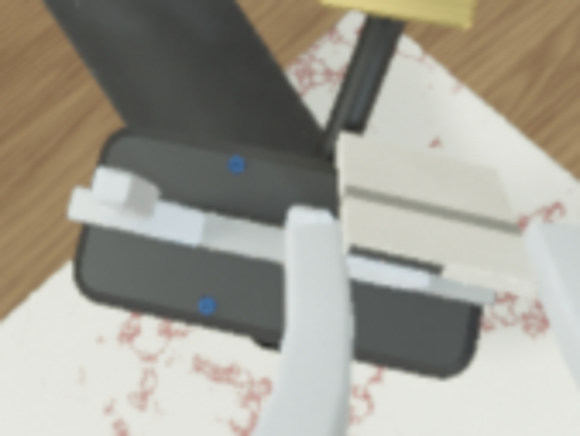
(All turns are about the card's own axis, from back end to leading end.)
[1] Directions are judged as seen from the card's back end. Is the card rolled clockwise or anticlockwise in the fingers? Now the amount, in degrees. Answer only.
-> 13.0° clockwise

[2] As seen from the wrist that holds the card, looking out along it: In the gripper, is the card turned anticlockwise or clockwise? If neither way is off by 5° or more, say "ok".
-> clockwise

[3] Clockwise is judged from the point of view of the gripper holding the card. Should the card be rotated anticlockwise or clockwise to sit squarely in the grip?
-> anticlockwise
